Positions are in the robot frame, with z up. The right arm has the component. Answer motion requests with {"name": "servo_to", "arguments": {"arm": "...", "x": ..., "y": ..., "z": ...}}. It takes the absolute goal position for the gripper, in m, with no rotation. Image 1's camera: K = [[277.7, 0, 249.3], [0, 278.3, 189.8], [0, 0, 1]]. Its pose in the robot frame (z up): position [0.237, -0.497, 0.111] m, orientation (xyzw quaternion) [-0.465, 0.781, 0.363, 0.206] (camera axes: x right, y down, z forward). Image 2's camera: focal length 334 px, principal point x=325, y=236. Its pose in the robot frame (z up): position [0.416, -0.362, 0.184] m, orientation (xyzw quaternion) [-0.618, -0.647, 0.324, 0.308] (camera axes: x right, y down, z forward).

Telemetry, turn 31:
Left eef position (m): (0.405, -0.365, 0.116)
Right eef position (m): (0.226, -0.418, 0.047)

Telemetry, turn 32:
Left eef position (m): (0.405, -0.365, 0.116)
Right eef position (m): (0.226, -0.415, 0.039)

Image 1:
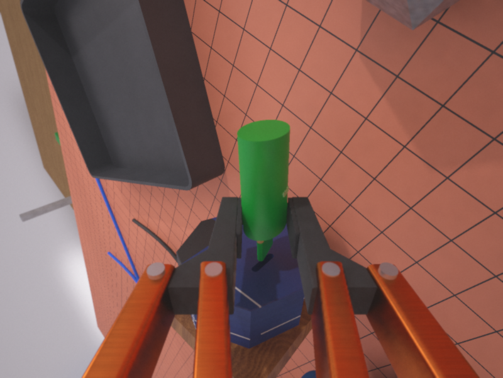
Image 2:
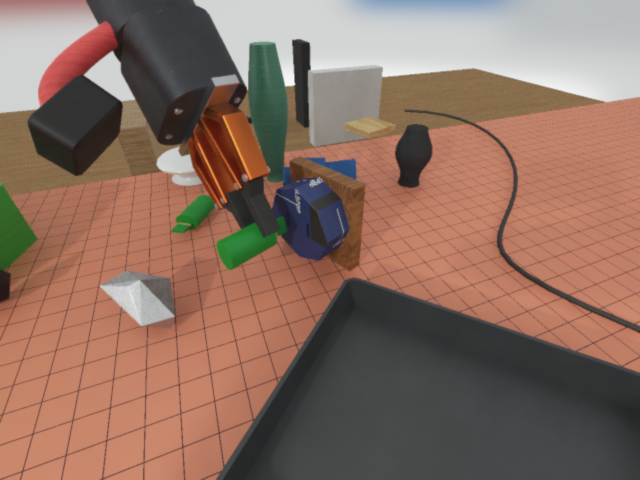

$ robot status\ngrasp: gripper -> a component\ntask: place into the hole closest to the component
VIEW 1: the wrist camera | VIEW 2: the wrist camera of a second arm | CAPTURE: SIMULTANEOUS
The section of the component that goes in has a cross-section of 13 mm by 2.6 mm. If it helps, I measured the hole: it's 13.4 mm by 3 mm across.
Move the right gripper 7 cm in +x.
{"name": "servo_to", "arguments": {"arm": "right", "x": 0.296, "y": -0.415, "z": 0.039}}
